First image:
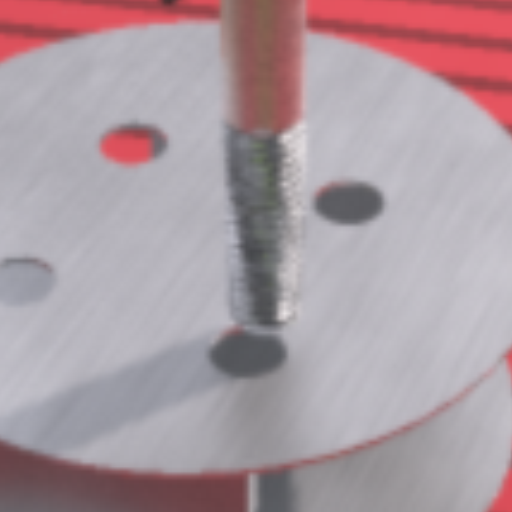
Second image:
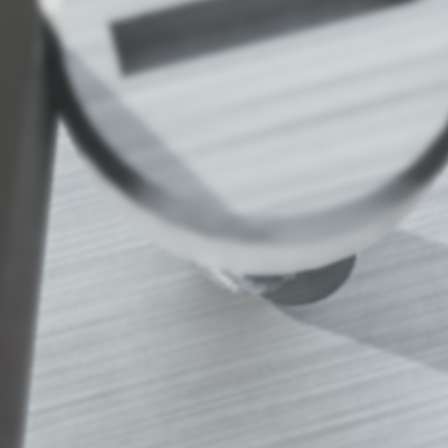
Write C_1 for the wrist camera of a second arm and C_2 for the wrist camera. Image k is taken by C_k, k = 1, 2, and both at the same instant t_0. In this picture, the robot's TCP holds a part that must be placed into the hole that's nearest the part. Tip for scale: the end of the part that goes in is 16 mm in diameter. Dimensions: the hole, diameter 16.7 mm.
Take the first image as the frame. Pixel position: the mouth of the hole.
[247, 351]
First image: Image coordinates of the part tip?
[265, 311]
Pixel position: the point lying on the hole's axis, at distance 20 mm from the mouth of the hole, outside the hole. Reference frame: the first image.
[248, 276]
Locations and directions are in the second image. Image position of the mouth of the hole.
[294, 241]
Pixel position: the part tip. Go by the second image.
[250, 232]
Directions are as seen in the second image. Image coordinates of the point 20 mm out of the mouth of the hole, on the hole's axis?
[305, 208]
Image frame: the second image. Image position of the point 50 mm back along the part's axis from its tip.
[256, 150]
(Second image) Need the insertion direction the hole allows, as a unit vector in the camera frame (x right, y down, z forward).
[-0.03, 0.31, 0.95]
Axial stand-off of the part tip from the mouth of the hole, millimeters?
6.8 mm
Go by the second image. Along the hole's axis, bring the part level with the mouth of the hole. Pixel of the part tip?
[248, 242]
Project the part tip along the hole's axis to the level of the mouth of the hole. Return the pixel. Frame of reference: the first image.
[264, 336]
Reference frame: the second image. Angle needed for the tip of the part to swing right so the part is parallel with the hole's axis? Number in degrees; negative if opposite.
-1.2
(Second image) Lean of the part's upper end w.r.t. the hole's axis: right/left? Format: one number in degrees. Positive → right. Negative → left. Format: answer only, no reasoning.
-1.2
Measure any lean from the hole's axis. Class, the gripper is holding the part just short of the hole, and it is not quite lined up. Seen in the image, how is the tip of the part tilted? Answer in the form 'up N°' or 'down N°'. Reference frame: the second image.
up 2.7°
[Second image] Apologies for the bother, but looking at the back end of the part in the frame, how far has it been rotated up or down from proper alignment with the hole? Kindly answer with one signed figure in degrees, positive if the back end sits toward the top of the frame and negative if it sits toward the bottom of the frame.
-2.7°
